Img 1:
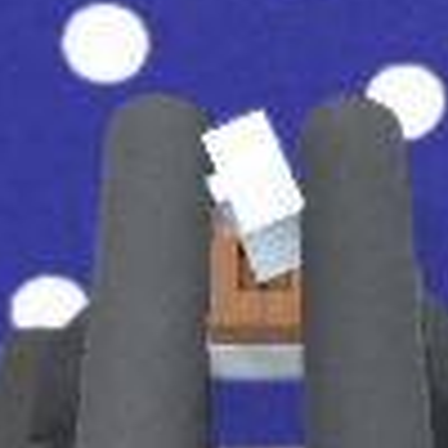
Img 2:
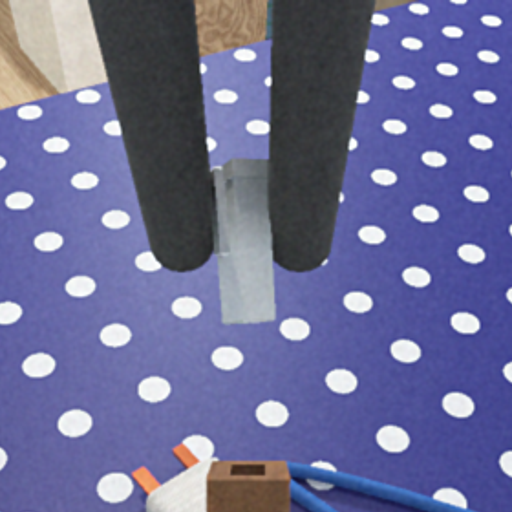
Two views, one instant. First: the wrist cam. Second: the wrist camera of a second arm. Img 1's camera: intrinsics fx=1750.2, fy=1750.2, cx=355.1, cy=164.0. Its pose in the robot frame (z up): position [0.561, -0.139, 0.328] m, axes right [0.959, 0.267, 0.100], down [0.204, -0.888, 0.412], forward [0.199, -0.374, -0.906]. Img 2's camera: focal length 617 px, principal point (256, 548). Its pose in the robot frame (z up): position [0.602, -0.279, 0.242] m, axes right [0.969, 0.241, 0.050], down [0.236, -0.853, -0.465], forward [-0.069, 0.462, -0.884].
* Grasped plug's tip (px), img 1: (267, 236)
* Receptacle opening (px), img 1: (264, 252)
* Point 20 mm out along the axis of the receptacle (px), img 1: (265, 195)
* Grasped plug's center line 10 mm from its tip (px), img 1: (260, 204)
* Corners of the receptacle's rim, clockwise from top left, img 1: (237, 214), (290, 214), (290, 292), (237, 292)
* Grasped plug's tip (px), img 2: (248, 322)
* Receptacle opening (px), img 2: (248, 469)
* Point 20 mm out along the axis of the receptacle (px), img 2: (247, 341)
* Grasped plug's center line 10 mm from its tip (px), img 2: (243, 246)
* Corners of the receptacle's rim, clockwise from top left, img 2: (231, 464), (265, 464), (266, 475), (229, 475)
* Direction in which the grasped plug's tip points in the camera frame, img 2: [0.07, 0.94, 0.33]
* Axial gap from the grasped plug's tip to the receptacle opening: 22.6 mm
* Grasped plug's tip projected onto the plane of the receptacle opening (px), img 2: (248, 475)
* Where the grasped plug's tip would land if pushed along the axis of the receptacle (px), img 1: (265, 296)
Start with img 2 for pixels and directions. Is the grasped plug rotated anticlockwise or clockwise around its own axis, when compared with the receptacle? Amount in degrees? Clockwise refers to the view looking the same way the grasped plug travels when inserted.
Anticlockwise, 23 degrees
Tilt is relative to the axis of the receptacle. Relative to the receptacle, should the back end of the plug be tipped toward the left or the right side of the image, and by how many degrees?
Toward the right side, 4 degrees
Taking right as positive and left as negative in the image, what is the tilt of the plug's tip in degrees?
4°
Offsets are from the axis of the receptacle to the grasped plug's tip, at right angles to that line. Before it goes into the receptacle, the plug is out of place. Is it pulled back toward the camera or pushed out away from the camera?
Pulled back
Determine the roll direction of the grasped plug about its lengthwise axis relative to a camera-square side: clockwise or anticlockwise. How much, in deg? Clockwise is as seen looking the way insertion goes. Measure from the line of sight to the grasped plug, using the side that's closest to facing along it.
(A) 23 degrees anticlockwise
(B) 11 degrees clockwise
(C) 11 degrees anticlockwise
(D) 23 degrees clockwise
A
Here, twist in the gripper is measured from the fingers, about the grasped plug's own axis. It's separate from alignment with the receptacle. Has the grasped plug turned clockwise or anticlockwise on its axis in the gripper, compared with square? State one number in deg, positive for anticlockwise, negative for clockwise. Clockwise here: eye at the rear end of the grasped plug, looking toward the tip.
23
